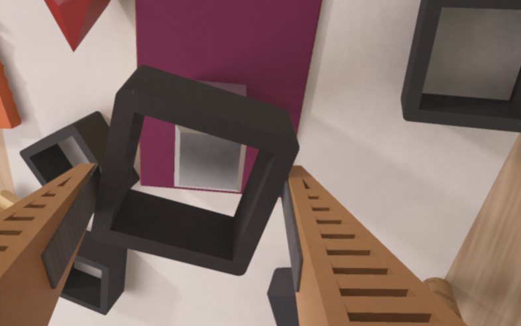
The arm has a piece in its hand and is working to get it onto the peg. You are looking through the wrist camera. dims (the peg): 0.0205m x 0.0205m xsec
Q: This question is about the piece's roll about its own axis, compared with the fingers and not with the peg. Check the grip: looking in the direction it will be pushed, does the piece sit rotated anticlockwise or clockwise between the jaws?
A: It sits rotated clockwise between the jaws.
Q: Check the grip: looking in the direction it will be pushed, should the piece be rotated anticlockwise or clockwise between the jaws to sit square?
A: It should be rotated anticlockwise between the jaws.
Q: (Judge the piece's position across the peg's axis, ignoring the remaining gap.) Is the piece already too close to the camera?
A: Yes
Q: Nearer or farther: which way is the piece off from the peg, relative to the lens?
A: Nearer
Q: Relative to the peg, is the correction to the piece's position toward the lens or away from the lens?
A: Away from the lens
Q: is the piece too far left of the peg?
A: yes
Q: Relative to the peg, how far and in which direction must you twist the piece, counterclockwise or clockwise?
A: Twist it 12° counterclockwise.
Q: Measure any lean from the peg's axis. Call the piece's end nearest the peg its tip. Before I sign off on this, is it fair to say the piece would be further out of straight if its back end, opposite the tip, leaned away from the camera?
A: No
